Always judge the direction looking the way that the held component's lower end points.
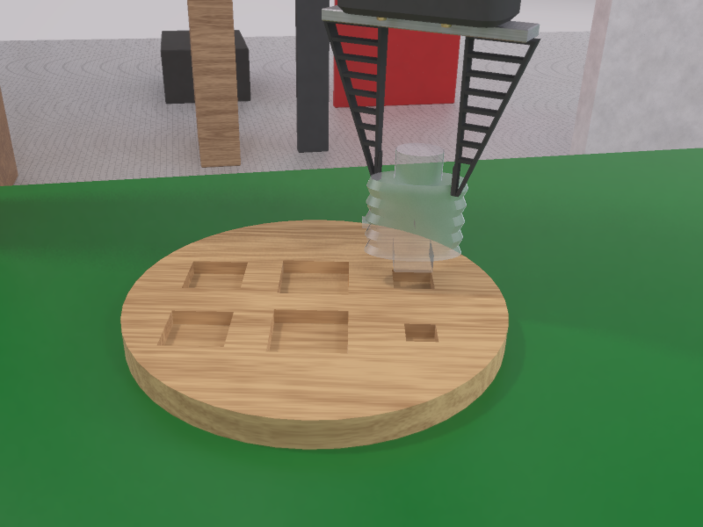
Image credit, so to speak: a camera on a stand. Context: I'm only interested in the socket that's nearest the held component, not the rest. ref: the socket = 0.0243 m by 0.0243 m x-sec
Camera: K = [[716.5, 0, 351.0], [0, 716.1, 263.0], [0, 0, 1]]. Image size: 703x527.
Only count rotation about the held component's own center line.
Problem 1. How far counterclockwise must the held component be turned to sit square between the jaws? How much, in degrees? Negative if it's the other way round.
-27
